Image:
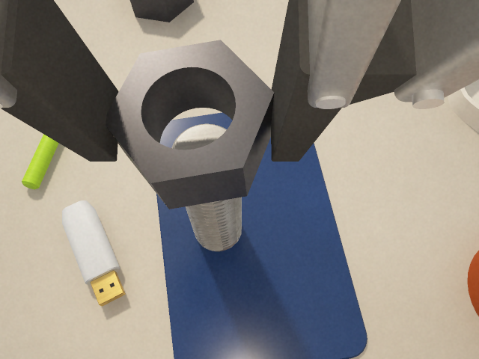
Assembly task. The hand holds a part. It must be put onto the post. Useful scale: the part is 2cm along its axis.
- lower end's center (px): (200, 142)
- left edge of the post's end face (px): (172, 158)
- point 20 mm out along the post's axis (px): (200, 120)
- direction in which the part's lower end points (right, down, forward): [0.07, 0.37, 0.93]
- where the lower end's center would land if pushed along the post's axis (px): (203, 160)
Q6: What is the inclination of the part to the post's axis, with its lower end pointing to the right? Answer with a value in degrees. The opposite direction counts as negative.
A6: 4
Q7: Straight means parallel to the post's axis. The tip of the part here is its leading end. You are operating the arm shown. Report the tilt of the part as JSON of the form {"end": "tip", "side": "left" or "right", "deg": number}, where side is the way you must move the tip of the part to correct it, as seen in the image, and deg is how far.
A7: {"end": "tip", "side": "left", "deg": 4}
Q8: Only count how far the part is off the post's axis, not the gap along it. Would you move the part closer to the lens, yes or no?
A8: No
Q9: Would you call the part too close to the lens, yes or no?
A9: Yes
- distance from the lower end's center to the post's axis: 2.8 mm
